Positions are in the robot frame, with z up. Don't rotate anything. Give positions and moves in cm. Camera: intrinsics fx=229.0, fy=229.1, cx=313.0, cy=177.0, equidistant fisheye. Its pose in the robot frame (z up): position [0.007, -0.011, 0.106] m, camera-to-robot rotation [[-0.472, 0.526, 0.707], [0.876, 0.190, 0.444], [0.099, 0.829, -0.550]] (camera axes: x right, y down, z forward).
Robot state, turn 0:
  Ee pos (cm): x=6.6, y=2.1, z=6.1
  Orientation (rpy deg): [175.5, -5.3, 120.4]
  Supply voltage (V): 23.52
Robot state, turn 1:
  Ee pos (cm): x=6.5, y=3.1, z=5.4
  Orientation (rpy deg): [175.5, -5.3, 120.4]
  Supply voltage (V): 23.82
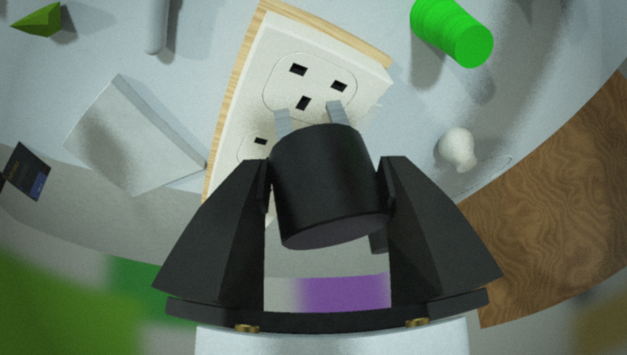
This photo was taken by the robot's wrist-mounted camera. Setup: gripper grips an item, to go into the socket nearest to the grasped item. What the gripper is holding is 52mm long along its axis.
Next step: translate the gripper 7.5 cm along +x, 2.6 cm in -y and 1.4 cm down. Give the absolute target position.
x=14.0, y=0.5, z=4.0
